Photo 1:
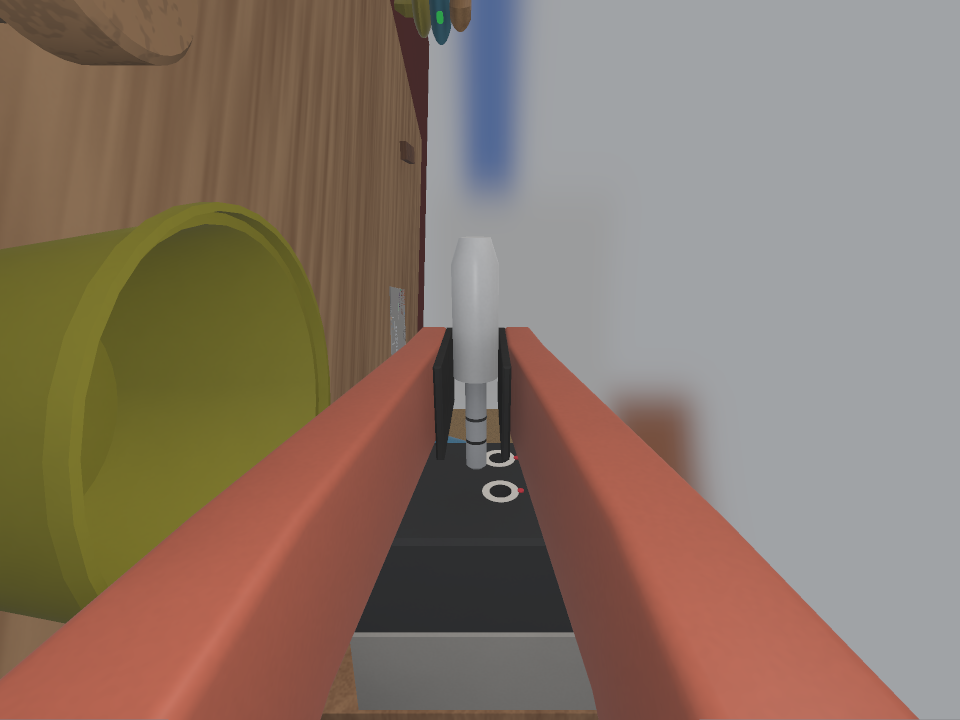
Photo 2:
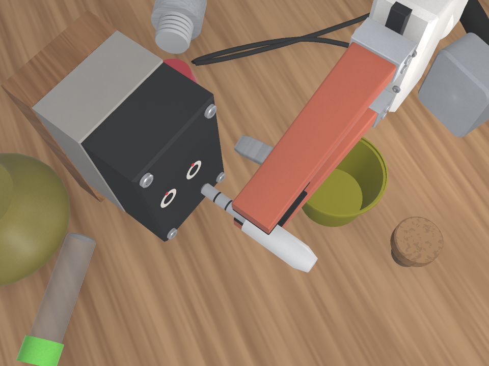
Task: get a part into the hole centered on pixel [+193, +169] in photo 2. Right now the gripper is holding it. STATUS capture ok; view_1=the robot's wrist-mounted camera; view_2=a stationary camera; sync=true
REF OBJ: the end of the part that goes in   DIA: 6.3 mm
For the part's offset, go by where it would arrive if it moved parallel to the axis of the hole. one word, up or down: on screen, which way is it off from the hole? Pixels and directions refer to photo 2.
down

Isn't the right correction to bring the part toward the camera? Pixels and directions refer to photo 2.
Yes

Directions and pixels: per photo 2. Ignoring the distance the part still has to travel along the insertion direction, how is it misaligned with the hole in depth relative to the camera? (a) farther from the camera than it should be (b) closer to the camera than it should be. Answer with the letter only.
a
